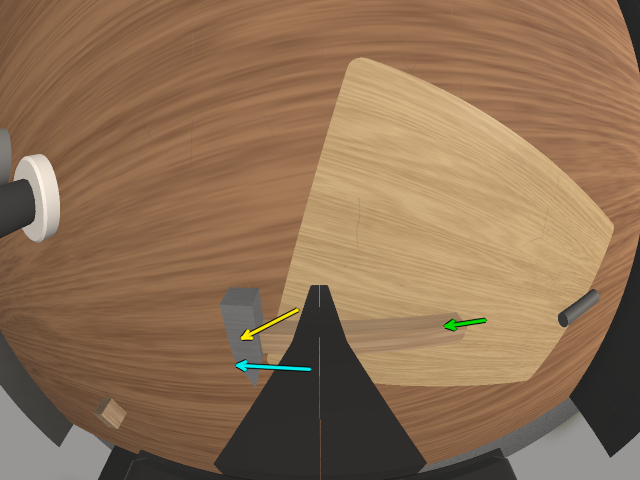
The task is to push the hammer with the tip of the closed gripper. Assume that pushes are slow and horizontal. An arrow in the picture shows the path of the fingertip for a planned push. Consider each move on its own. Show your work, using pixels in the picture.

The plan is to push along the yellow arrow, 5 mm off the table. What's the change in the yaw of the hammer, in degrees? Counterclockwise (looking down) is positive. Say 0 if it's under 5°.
Center of mass: [260, 335]
Path: [297, 310] to [242, 338]
Looking along the push, its line passes 1 mm right of the center of mass.
That leaves almost no lever to turn it.
Answer: 0

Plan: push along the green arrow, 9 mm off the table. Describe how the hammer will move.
Center of mass: [260, 335]
Path: [484, 320] to [446, 326]
Looking along the push, its line passes 1 mm right of the center of mass.
That leaves almost no lever to turn it.
Answer: It slides along with almost no turn.
